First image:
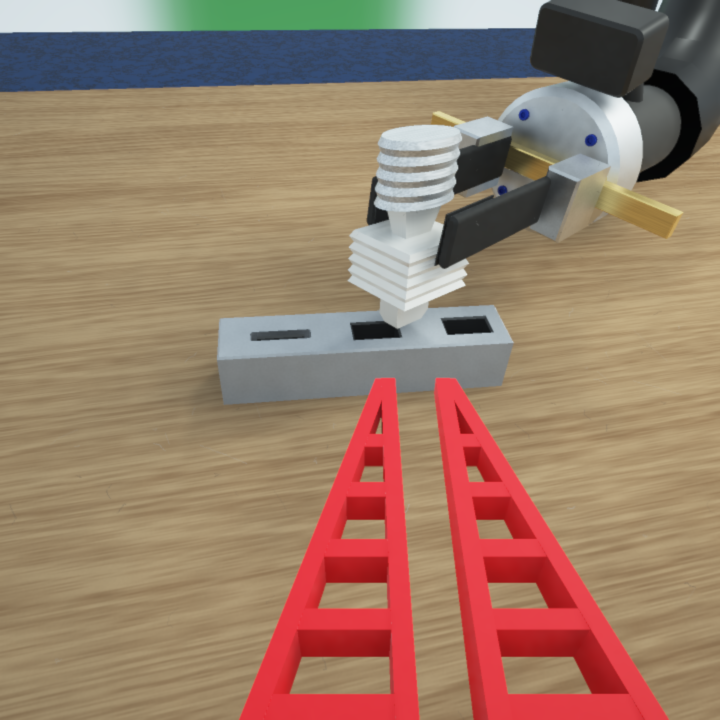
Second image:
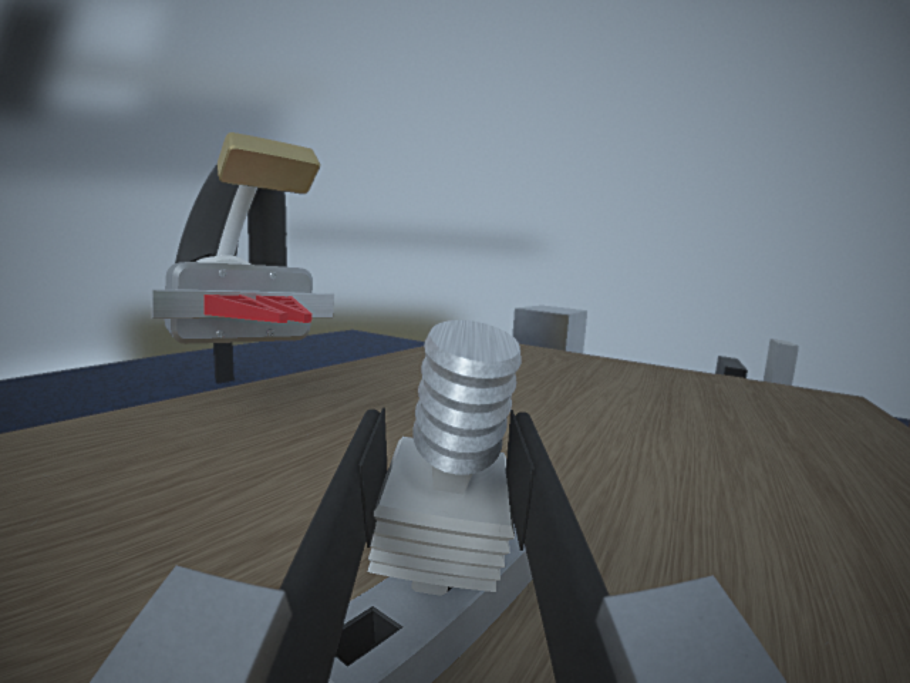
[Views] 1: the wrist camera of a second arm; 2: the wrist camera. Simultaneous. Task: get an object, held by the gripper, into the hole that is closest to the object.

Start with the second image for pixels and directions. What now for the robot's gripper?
Tilt the object's tail end 5° left and 5° farther from the camera, pivoting on its lower end. Twist it 34° clockwise, as seen from its tail end. Move the object 6.2 mm right and 9.3 mm farther from the camera. Then push it straight in.
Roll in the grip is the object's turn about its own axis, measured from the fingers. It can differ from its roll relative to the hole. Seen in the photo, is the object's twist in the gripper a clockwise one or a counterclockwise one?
It's a clockwise twist.
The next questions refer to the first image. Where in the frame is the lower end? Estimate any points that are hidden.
(402, 319)
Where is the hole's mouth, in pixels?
(375, 330)
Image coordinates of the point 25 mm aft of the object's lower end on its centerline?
(408, 263)
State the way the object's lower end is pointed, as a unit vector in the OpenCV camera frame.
[-0.05, 0.83, 0.55]
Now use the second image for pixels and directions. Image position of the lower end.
(430, 576)
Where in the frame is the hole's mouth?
(451, 568)
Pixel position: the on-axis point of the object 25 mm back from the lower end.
(442, 515)
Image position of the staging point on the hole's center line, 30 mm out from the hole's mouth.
(457, 491)
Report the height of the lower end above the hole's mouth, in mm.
4.4
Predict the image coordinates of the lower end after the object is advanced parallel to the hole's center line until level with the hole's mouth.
(429, 586)
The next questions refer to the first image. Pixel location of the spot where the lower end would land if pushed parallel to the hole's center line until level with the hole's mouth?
(401, 328)
